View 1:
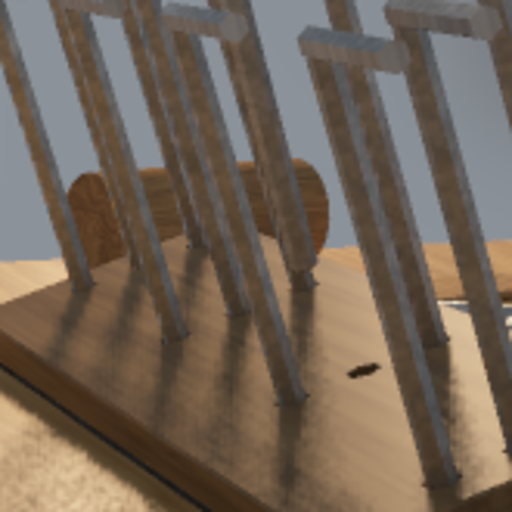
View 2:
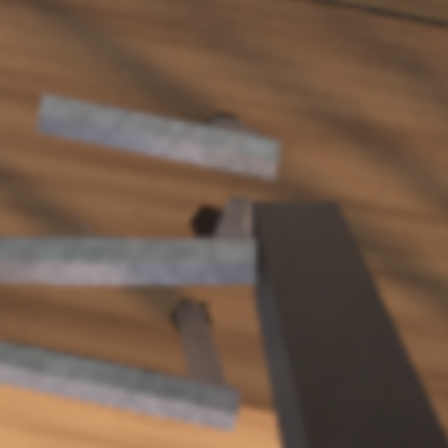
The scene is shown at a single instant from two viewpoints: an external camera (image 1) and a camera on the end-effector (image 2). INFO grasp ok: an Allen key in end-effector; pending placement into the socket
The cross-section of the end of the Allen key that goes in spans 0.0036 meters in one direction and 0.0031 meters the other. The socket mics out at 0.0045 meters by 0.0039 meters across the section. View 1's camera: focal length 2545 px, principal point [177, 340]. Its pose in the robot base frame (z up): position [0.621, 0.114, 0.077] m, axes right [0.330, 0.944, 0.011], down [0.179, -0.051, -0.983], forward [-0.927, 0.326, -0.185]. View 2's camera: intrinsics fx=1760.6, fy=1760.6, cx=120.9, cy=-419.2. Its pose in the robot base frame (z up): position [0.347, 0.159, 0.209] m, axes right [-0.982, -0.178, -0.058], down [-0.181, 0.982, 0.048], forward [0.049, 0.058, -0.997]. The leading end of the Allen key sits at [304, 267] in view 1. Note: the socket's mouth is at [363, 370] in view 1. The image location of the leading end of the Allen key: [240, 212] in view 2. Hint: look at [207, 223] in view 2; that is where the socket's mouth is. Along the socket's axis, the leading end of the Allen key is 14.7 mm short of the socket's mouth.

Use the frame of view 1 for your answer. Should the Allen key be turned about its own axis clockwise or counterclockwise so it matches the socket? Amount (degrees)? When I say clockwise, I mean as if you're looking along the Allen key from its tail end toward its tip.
Hard to tell from this view: somewhere between 28° clockwise and 2° counterclockwise. A closer look or another angle would help.
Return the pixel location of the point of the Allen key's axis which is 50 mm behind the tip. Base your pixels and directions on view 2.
[231, 256]
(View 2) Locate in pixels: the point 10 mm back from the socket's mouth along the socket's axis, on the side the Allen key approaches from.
[212, 232]
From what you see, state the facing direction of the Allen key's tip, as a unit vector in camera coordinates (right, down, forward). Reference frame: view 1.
[0.26, 0.90, 0.35]
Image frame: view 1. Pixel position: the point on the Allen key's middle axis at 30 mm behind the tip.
[244, 39]
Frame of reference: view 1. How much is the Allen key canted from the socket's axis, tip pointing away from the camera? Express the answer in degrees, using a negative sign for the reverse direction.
4
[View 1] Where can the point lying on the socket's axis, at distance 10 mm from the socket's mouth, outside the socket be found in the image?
[342, 297]
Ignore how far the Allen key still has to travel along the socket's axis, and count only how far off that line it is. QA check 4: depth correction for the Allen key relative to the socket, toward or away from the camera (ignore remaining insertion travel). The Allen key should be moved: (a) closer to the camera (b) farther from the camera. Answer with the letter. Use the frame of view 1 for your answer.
a
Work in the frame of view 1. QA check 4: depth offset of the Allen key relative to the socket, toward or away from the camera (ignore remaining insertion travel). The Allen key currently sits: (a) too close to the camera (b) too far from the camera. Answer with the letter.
b
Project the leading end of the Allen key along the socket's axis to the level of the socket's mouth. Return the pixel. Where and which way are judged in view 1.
[336, 375]
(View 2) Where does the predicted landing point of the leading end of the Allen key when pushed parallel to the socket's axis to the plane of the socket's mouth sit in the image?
[232, 201]
